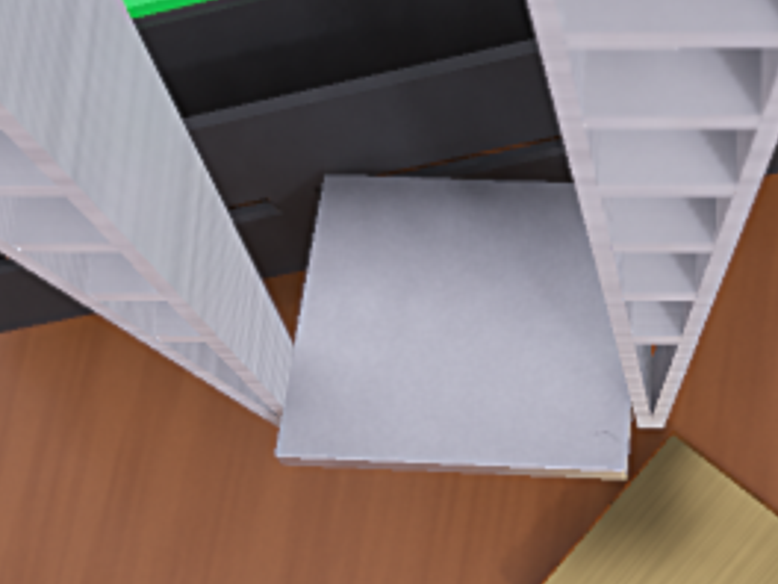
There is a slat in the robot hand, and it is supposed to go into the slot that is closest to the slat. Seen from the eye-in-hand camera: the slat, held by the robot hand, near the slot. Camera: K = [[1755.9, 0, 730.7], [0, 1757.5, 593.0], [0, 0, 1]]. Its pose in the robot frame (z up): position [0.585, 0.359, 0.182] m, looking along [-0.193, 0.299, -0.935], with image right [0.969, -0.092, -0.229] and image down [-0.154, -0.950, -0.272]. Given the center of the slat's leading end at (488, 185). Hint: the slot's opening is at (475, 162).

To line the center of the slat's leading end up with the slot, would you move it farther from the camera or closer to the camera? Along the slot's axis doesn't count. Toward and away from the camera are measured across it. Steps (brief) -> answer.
Leading end at (488, 185), slot at (475, 162)
Gap along the axis ≈ 3.8 mm
Pushed straight in, it lands at (486, 155)
Its miss has a component of 7.4 px closer to the camera
Scale that way ≈ 4.82 px/mm
Offset = 7.4 / 4.82 = 1.5 mm
So: Farther
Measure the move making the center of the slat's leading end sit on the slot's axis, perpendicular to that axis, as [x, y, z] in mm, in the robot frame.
[-1.8, 0.0, -1.0]
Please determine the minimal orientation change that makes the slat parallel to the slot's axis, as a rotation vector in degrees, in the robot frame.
[7, 0, 7]
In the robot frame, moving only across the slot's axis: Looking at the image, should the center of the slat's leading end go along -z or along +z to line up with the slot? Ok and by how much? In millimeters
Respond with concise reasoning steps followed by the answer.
Move right ≈ -1.3 mm, along [0.94, 0.00, -0.33]
Move farther from the camera ≈ 1.5 mm, along [-0.33, 0.00, -0.94]
z: -1.3 × -0.33 + 1.5 × -0.94 = -1.0 mm
So: -z, 1.0 mm
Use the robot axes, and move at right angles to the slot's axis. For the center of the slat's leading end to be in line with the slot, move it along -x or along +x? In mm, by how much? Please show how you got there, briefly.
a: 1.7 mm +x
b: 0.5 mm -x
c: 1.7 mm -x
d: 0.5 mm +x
Move right ≈ -1.3 mm, along [0.94, 0.00, -0.33]
Move farther from the camera ≈ 1.5 mm, along [-0.33, 0.00, -0.94]
x: -1.3 × 0.94 + 1.5 × -0.33 = -1.7 mm
So: c
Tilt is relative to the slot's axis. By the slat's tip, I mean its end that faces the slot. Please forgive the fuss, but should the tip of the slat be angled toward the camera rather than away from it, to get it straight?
Yes
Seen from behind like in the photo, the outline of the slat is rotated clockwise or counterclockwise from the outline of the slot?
clockwise
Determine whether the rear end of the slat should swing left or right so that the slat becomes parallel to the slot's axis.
Right
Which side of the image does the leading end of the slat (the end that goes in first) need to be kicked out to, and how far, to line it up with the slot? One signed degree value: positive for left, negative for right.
9°
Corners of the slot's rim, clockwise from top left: (320, 189), (627, 123), (634, 135), (330, 200)
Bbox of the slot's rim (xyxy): [320, 123, 634, 200]
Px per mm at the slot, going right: 8.9
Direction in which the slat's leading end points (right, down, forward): [0.06, -0.92, 0.39]
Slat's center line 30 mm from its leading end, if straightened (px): (502, 433)
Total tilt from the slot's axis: 10 degrees
